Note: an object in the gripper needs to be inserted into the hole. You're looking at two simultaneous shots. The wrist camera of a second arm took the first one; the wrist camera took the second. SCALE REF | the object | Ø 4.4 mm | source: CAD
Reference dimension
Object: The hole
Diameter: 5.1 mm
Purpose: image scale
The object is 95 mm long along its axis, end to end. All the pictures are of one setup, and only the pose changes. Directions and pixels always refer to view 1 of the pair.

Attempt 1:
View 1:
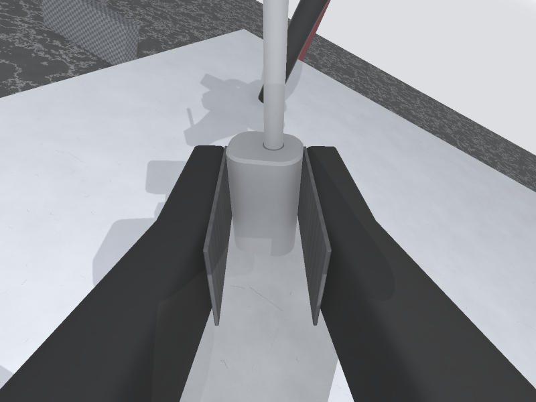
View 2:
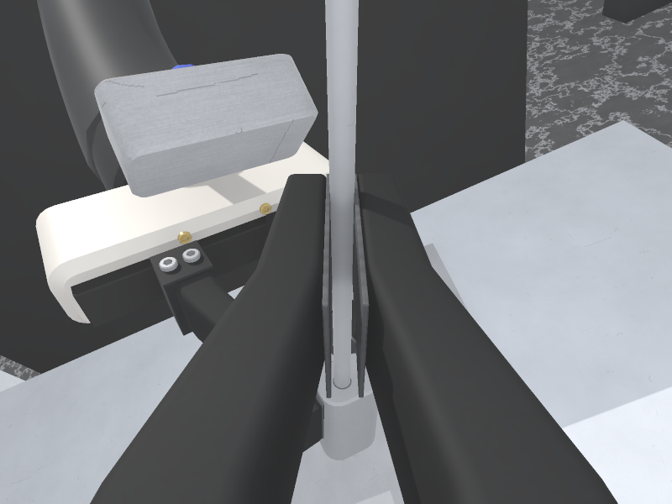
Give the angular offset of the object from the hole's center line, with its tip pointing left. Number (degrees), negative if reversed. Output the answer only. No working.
0
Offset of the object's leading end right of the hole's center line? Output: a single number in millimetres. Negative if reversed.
0
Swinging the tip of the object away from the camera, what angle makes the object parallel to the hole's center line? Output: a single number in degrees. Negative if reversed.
0
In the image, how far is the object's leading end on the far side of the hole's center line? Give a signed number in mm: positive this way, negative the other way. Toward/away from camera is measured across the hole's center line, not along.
0

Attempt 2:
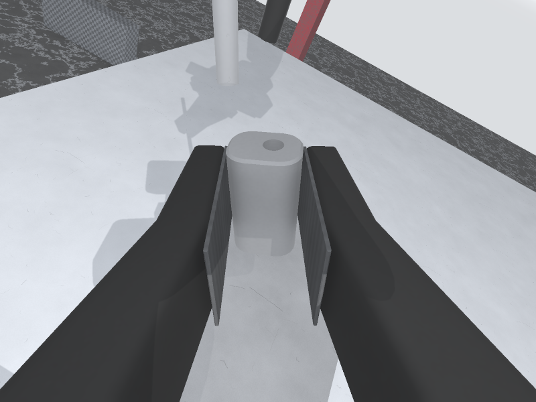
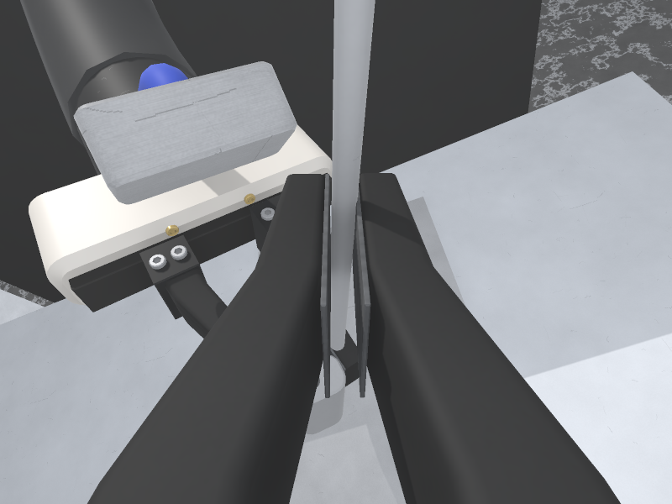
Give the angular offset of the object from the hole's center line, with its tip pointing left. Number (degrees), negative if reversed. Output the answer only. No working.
2
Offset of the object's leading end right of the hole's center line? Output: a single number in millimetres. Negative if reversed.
-9
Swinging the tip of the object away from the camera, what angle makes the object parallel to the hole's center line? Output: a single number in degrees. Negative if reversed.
3
